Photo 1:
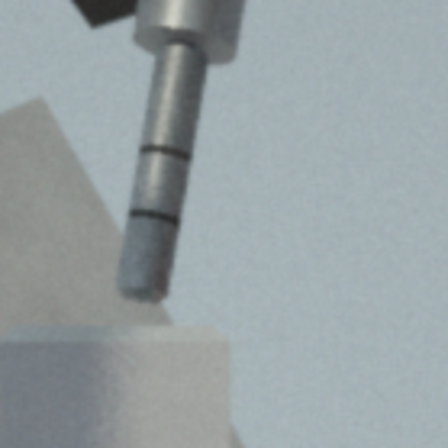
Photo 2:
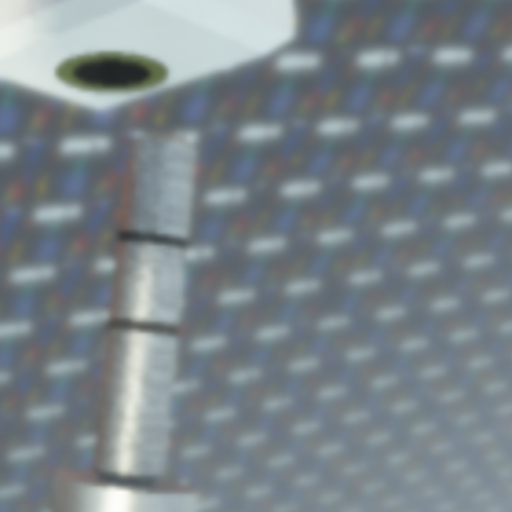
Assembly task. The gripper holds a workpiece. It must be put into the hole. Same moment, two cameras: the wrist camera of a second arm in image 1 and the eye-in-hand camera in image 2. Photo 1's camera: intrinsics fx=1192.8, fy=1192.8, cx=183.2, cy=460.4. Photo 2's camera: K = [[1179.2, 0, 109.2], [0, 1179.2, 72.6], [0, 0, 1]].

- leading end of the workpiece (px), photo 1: [140, 300]
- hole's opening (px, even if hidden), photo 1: [135, 330]
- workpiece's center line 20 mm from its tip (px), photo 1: [169, 131]
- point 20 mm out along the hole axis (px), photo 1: [134, 148]
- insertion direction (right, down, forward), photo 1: [0.00, 1.00, 0.05]
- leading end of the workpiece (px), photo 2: [163, 136]
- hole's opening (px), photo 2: [111, 73]
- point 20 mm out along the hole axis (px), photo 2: [108, 301]
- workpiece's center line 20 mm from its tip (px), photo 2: [139, 361]
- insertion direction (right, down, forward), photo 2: [0.01, -0.93, 0.36]
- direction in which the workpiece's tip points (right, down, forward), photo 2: [0.11, -0.97, 0.21]
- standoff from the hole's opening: 4 mm
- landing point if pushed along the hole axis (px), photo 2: [163, 95]
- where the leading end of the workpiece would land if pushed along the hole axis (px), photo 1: [140, 334]
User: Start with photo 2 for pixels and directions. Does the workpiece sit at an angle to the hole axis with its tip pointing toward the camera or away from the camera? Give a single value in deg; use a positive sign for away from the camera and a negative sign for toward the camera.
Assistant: -9
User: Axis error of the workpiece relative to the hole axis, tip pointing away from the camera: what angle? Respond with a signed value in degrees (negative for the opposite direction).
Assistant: -9
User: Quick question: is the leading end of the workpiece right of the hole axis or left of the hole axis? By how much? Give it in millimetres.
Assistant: right, 5 mm
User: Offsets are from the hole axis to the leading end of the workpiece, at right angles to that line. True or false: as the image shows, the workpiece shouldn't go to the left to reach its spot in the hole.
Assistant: False
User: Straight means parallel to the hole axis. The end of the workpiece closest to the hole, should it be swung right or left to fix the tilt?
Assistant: It should be swung left.
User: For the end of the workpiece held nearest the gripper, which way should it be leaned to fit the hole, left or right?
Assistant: right
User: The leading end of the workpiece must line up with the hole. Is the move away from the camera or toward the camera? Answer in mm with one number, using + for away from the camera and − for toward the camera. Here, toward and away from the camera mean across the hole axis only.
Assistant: -6
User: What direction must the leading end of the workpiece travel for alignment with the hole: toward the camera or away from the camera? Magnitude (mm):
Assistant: toward, 6 mm
